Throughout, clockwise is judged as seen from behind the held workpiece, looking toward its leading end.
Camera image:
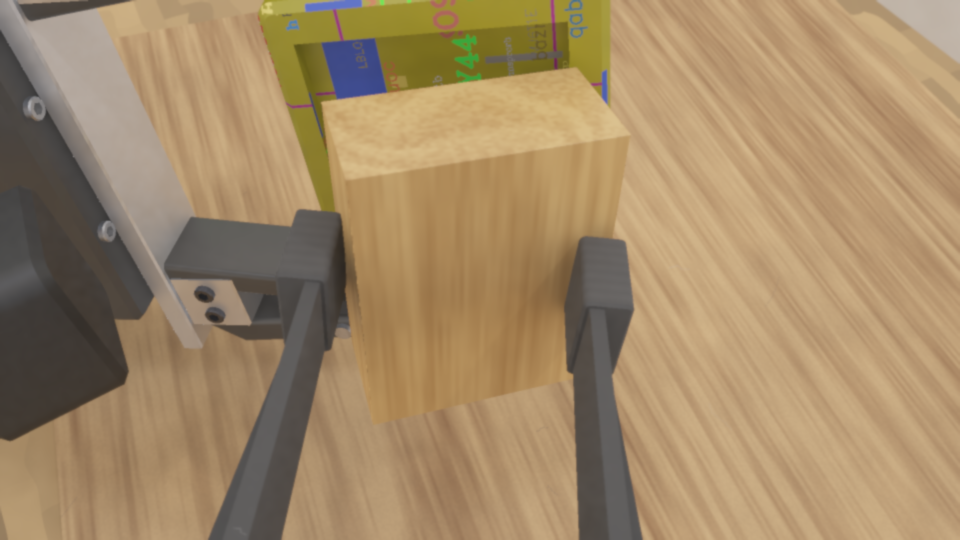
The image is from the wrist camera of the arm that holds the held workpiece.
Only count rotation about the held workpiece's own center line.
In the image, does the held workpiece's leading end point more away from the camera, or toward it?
Away

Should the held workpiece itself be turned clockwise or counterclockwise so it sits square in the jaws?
Clockwise

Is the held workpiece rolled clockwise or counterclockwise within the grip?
Counterclockwise
